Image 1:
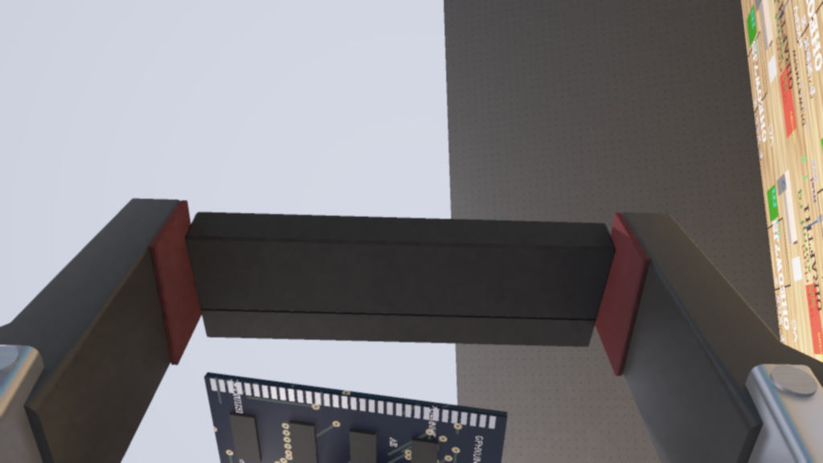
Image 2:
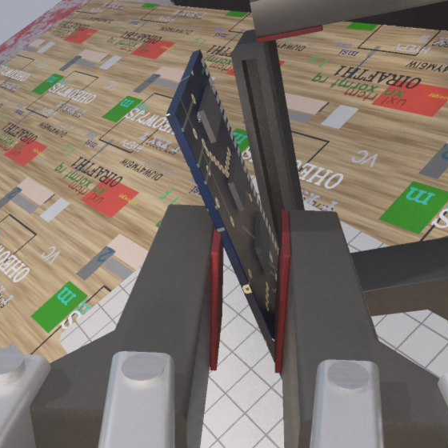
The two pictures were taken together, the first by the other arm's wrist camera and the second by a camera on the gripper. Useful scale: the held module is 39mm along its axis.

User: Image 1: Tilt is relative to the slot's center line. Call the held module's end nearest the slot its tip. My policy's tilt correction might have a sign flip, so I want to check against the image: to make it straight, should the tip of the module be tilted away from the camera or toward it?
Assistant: The tip should be tilted toward the camera.

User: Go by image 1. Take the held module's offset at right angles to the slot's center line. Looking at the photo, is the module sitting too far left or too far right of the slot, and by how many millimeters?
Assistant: Too far left, 9.7 mm

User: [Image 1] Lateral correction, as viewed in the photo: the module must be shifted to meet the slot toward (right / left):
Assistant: Right

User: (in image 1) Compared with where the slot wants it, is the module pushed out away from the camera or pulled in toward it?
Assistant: Pushed out
